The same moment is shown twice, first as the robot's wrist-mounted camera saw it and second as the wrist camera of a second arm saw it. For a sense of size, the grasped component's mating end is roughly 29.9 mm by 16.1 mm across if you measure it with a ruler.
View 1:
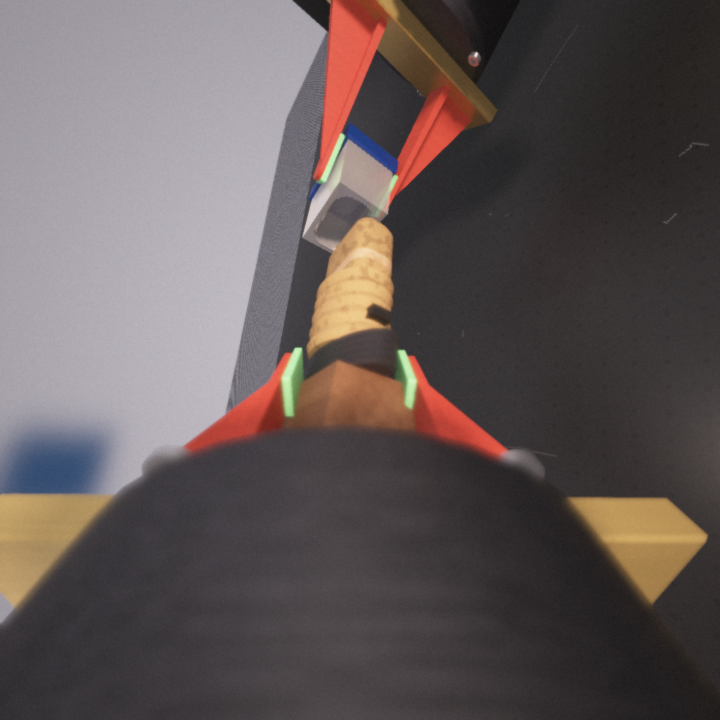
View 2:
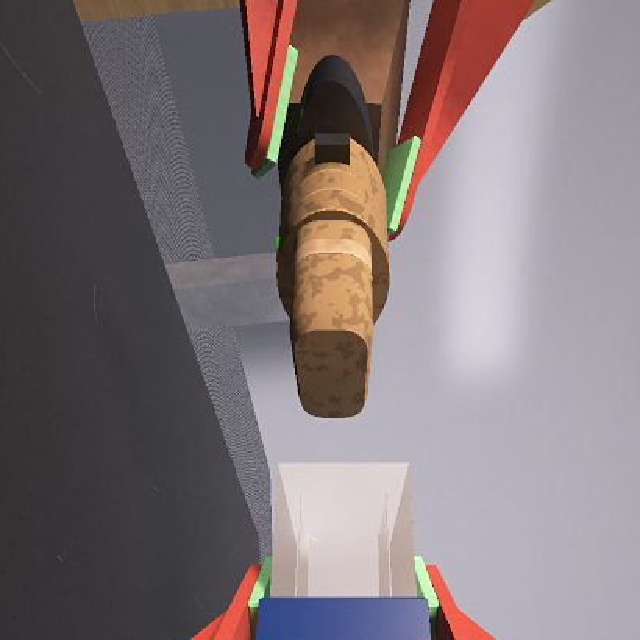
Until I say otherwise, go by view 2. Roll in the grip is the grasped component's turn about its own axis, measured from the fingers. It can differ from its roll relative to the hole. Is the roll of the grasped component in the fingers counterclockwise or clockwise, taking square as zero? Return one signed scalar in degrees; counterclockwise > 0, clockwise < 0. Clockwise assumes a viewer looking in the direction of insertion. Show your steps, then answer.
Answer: Across its tip, its midline runs from (298, 379) to (365, 379)
Square in the fingers, that would run from (301, 367) to (360, 391)
So it's rolled about 31° clockwise
Answer: -31
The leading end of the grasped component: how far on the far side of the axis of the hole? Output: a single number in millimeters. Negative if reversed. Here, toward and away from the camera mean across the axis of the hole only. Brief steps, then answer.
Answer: View 2: tip at (332, 379), hole at (343, 511)
View 1: tip at (360, 244), hole at (342, 226)
Let g be the gap along the axis, d the offset away from view 2's camera, and s the offset to the right in view 2
s ≈ -2.6 mm
In view 2 it looks 27.3 mm out along the axis: 0.88 g - 0.47 d - 0.01 s = 27.3
In view 1 it looks 4.7 mm out along the axis: 0.7 g + 0.66 d - 0.25 s = 4.7
Solving: g = 21.9 mm, d = -17.1 mm
Answer: -17.1
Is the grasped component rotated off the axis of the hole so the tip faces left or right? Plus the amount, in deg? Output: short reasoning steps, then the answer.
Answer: Tip at (332, 379)
50 mm back along its center line: (334, 210)
If it were straight, that would be at (333, 222)
The difference has a component of 0.3 px right
At about 4.06 px/mm, that's 0.3 / 4.06 = 0.1 mm
Its tail end leans asin(0.1 / 50) = 0° that way
Answer: 0°
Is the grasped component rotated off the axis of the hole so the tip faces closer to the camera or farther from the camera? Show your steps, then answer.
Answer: Tip at (332, 379)
50 mm back along its center line: (334, 210)
If it were straight, that would be at (333, 222)
The difference has a component of 12.4 px closer to the camera
At about 4.33 px/mm, that's 12.4 / 4.33 = 2.9 mm
Its tail end leans asin(2.9 / 50) = 3° that way, so its tip points farther from the camera
Answer: Farther
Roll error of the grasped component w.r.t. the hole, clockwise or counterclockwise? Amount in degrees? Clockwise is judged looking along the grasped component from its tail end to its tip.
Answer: 0°
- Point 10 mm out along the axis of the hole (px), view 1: (338, 243)
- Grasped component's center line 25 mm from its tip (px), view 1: (353, 295)
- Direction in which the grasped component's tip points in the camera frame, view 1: [0.09, -0.90, 0.42]
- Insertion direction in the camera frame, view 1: [0.12, -0.92, 0.37]
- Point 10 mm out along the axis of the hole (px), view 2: (343, 473)
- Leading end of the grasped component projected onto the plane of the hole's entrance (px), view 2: (331, 469)
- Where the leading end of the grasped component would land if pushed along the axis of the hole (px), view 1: (366, 205)
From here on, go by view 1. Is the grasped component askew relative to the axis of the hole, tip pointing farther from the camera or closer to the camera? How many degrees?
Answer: 3° farther
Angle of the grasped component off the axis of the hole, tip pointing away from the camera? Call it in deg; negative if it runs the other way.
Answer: +3
